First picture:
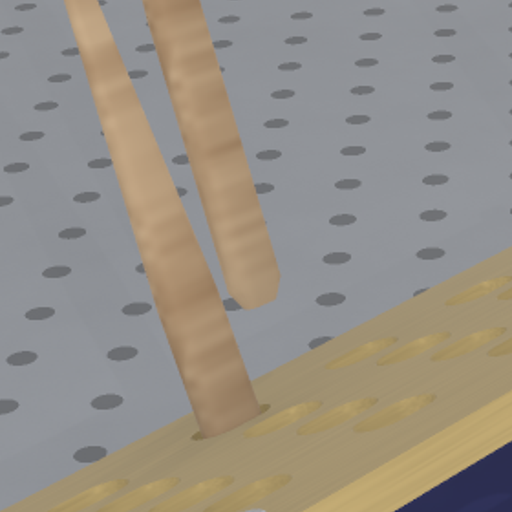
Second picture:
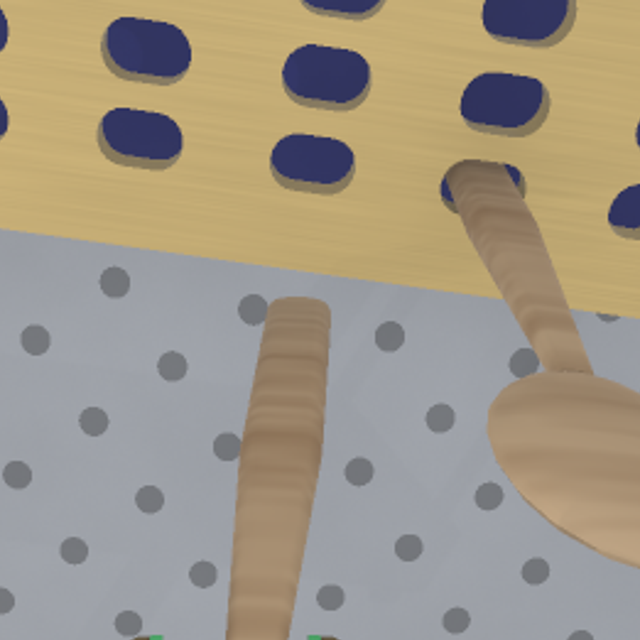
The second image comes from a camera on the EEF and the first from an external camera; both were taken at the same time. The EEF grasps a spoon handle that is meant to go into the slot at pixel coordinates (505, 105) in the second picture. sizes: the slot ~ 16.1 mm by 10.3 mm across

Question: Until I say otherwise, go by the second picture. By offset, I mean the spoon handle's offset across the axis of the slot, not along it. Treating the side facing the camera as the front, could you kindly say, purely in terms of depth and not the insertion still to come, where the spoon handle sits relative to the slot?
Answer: Behind it

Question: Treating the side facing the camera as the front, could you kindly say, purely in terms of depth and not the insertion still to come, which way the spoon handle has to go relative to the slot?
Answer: Toward the front

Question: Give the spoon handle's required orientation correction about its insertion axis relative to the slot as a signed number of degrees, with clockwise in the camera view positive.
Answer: 7°

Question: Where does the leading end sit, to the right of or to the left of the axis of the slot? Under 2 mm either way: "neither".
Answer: Left

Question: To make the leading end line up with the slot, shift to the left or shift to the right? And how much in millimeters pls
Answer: Right, 44.7 mm

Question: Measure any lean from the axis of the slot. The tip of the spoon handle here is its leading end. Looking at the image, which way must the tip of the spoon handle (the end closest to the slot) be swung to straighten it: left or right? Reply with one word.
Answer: left

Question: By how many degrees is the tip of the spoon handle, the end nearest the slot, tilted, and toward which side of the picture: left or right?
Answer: 3° to the right

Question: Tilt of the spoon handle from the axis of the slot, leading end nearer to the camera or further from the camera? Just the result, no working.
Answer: Further

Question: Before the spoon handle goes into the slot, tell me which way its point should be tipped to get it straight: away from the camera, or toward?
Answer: Toward

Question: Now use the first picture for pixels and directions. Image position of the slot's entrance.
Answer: (282, 419)

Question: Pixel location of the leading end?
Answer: (260, 304)

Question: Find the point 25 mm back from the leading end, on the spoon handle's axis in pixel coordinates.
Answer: (223, 178)

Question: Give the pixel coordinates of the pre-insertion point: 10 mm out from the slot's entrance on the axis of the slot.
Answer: (263, 365)

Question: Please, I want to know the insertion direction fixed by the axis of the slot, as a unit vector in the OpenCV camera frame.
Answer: [0.31, 0.93, 0.18]

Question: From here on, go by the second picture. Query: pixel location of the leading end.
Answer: (299, 306)

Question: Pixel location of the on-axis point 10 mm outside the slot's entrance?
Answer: (514, 118)

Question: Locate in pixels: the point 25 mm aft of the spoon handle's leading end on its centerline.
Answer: (292, 360)

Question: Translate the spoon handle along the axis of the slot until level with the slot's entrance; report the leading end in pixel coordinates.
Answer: (299, 283)

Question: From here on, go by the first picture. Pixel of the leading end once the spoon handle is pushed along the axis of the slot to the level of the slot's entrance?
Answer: (280, 362)
